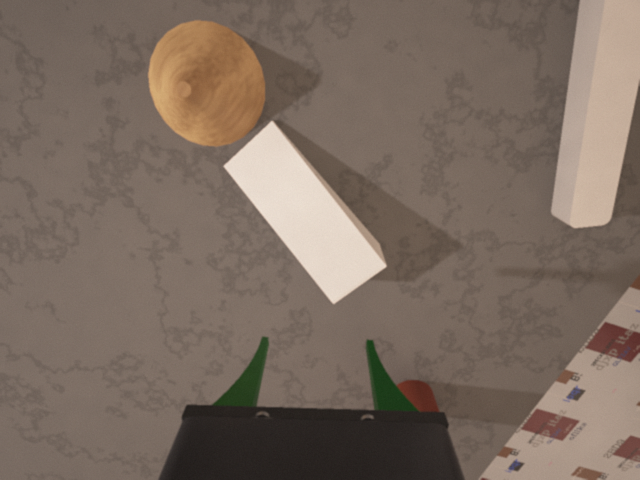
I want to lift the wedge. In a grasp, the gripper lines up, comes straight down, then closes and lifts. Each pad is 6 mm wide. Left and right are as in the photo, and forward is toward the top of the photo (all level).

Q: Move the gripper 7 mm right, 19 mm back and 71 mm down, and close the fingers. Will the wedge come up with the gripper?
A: No.

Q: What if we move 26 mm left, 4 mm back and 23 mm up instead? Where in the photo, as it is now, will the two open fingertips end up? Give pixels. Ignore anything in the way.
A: [198, 383] and [307, 386]

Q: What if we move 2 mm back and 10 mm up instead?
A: [265, 359] and [368, 362]

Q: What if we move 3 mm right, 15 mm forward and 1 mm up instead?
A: [272, 315] and [374, 318]

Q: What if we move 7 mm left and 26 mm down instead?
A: [261, 308] and [347, 310]
